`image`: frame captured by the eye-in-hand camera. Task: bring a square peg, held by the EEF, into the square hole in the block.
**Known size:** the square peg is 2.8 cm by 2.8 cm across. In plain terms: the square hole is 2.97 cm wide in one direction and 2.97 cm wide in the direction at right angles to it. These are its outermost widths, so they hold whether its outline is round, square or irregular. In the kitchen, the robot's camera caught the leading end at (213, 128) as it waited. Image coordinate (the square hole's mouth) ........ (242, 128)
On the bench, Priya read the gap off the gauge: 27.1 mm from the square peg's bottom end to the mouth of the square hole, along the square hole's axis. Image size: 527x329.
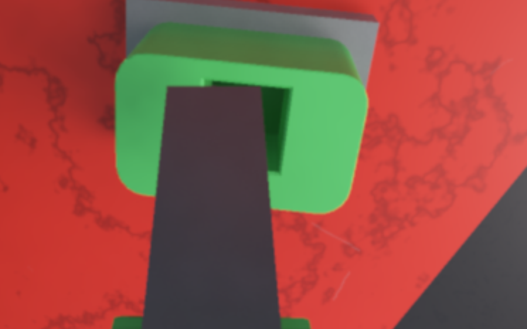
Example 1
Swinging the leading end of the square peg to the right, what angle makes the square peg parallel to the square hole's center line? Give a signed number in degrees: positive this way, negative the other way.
7

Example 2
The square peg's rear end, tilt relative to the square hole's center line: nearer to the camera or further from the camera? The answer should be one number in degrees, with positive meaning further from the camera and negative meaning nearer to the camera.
12

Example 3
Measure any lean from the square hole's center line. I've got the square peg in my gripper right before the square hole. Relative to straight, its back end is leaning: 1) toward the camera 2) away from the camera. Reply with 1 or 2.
2

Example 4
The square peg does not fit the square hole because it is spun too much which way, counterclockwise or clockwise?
counterclockwise

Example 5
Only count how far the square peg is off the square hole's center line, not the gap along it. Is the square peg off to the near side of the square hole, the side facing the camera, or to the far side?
near

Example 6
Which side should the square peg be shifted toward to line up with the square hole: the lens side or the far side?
the far side

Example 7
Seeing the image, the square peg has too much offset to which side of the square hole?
The left

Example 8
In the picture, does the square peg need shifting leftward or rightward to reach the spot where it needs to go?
It needs shifting rightward.

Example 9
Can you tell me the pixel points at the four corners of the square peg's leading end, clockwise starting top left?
(166, 85), (260, 86), (255, 168), (170, 167)

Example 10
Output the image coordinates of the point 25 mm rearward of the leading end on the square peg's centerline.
(212, 174)

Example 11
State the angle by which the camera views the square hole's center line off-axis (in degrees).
17

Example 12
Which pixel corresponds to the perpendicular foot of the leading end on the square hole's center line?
(238, 154)

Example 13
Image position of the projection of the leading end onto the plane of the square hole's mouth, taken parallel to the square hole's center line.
(219, 105)

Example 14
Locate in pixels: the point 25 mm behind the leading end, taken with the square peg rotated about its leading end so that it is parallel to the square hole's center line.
(206, 156)
